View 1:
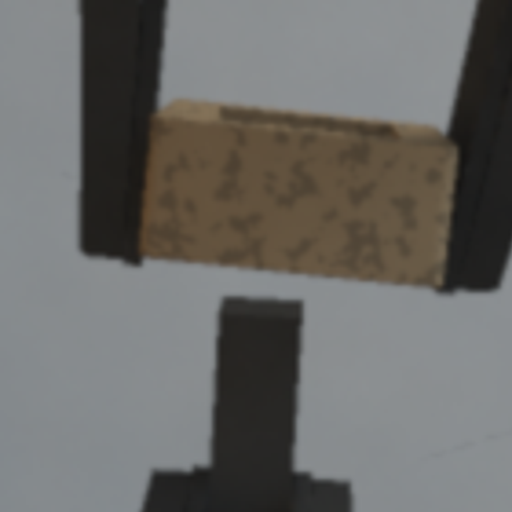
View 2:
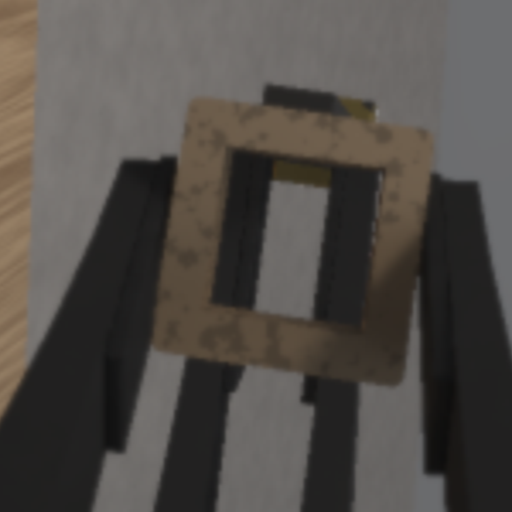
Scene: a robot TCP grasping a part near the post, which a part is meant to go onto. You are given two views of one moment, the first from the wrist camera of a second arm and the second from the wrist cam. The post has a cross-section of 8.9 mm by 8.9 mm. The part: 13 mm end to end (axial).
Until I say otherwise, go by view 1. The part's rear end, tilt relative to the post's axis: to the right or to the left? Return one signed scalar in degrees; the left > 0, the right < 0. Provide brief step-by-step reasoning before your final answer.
Leading end at (292, 250)
10 mm back along its center line: (302, 150)
If it were straight, that would be at (298, 150)
The difference has a component of 4.6 px to the right
At about 10.21 px/mm, that's 4.6 / 10.21 = 0.5 mm
Its rear end leans asin(0.5 / 10) = 3° that way, so its leading end points to the left
So: -3
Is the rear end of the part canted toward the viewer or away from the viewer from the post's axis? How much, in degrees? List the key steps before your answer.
If it were straight, the part would be seen about 80° from end-on
It's seen about 81° from end-on
Its rear end leans 81 - 80 = 1° away from the viewer, so its leading end points toward the viewer
So: 1° away
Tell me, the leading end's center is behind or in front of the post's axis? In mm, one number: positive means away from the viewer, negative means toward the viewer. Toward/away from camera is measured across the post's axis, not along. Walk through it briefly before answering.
Leading end at (292, 250), post at (262, 306)
Gap along the axis ≈ 8.7 mm
Pushed straight on, it lands at (286, 337)
Its miss has a component of 28.8 px toward the viewer
Scale that way ≈ 2.15 px/mm
Offset = 28.8 / 2.15 = 13.4 mm
So: -13.4
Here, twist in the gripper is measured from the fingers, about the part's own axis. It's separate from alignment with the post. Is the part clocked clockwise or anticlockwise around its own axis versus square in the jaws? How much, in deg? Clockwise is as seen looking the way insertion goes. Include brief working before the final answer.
Across its leading end, its midline runs from (152, 235) to (431, 265)
Square in the fingers, that would run from (151, 237) to (430, 263)
So it's rolled about 4° clockwise
So: 4° clockwise
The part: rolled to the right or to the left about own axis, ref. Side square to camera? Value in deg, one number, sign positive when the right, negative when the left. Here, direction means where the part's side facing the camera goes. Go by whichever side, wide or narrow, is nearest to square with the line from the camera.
0
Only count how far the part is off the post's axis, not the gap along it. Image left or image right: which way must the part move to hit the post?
Image left
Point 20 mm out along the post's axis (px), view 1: (272, 122)
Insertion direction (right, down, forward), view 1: [-0.06, 0.99, 0.13]
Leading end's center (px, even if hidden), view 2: (296, 237)
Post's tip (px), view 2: (294, 123)
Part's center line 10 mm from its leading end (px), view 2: (294, 238)
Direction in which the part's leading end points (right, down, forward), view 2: [0.01, 0.21, 0.98]
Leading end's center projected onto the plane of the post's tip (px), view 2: (301, 235)
